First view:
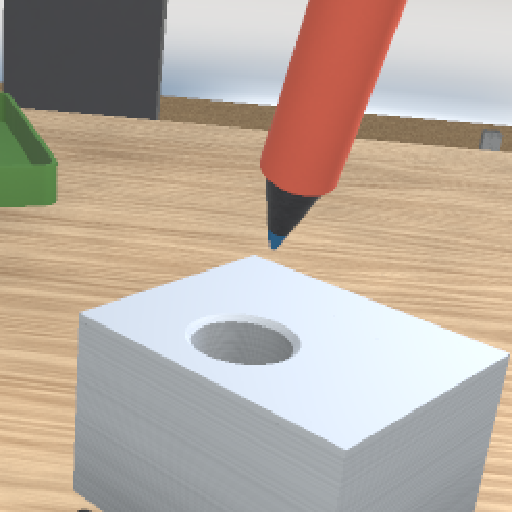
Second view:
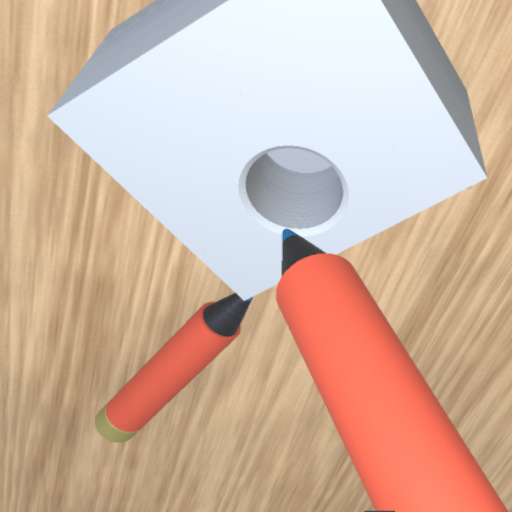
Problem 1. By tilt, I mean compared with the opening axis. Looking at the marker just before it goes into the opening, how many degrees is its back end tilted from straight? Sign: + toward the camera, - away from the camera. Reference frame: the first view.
+20°

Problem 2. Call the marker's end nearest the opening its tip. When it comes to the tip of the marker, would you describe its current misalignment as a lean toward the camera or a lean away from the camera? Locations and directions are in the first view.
Away

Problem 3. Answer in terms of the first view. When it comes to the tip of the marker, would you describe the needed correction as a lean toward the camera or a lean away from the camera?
Toward

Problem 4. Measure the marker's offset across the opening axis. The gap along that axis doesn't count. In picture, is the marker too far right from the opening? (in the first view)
Yes

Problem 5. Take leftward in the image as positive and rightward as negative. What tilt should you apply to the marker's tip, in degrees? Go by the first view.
-9°

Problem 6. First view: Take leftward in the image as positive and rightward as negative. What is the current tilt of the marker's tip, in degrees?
9°

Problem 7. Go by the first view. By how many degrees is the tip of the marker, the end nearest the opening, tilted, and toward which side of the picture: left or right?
9° to the left

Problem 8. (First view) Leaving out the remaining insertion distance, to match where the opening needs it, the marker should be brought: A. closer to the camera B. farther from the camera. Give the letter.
A

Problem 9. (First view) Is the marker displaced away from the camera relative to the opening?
Yes

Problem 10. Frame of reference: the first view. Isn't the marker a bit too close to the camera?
No
